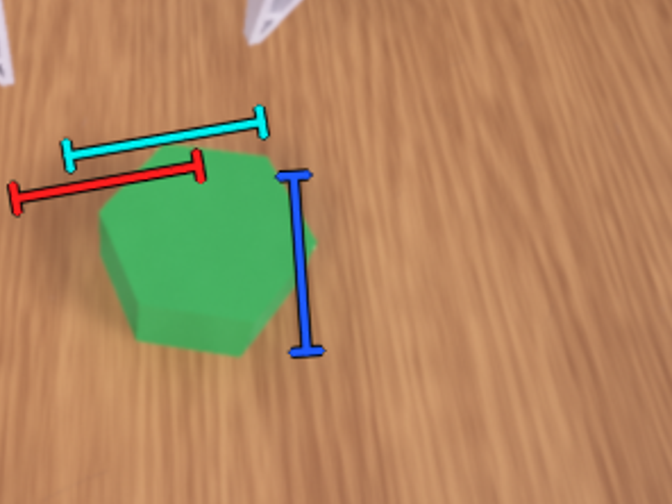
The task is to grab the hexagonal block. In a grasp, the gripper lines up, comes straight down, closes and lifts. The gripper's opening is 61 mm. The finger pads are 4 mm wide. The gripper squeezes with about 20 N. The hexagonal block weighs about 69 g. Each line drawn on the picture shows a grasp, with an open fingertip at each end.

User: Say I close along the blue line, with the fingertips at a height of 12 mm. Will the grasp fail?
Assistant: Yes.
